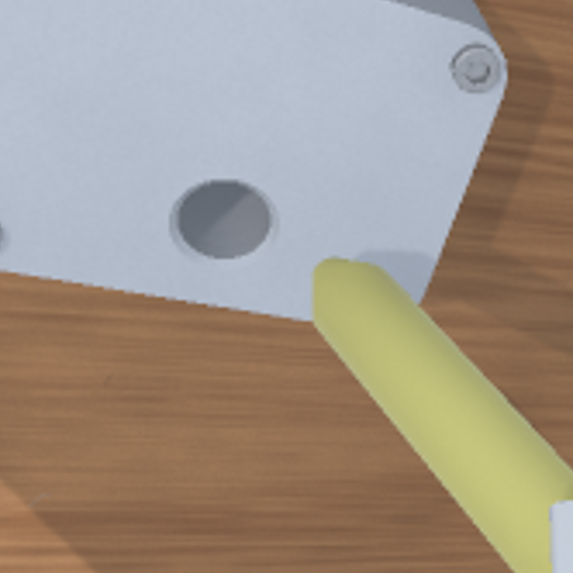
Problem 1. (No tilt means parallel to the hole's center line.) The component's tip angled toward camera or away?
toward
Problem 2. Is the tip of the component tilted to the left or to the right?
The tip is tilted to the left.
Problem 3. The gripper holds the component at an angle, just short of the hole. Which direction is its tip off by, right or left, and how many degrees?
Left, 20.3 degrees
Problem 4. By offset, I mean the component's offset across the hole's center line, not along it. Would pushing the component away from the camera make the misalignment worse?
Yes
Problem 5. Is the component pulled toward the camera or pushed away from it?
pushed
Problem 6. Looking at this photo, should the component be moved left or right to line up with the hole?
It should be moved left.
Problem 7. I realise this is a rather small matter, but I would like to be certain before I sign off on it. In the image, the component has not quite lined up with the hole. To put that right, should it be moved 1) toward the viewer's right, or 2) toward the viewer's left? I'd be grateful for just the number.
2
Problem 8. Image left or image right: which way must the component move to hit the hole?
Image left
